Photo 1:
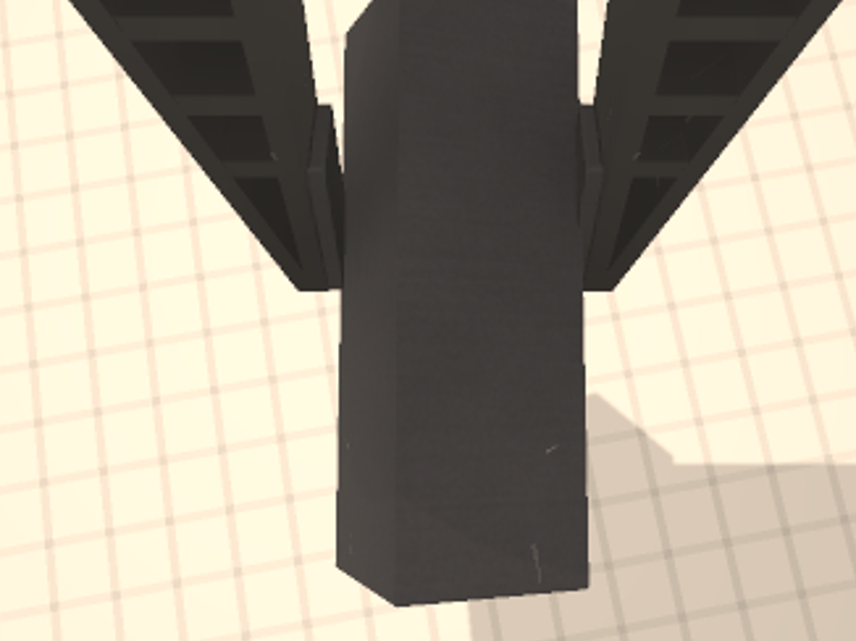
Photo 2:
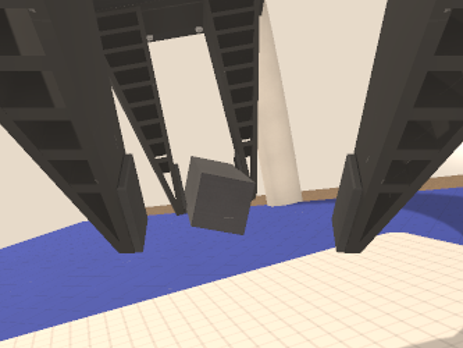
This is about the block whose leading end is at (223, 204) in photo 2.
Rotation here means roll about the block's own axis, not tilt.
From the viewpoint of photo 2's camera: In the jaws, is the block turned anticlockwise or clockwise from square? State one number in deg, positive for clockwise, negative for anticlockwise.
22

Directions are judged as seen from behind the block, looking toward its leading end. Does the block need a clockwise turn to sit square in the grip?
Yes

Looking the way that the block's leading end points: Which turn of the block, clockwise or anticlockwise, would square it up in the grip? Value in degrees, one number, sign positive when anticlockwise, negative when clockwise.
-22

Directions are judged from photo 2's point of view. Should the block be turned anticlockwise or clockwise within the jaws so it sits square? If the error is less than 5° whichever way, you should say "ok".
Anticlockwise
